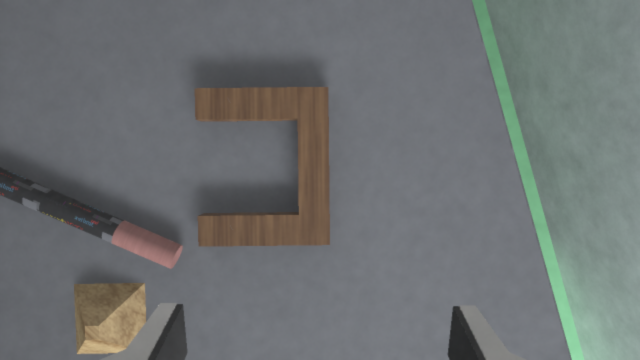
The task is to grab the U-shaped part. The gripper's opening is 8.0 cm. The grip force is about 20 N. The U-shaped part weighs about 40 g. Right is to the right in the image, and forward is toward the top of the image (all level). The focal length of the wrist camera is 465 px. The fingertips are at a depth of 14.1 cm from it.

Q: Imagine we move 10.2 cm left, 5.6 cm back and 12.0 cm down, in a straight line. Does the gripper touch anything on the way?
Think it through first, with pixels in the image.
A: Path of the gripper's tip: (317, 329) to (138, 348)
Height above the table: 16.6 cm to 4.6 cm
Nothing is in the way.
Answer: No.

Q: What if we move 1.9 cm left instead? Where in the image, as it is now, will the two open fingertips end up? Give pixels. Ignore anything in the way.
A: (123, 328) and (387, 330)

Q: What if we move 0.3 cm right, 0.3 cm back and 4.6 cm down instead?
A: (226, 294) and (425, 295)

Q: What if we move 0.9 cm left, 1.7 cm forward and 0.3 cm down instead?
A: (159, 271) and (419, 274)

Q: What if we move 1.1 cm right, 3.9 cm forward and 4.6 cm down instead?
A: (244, 188) and (445, 190)
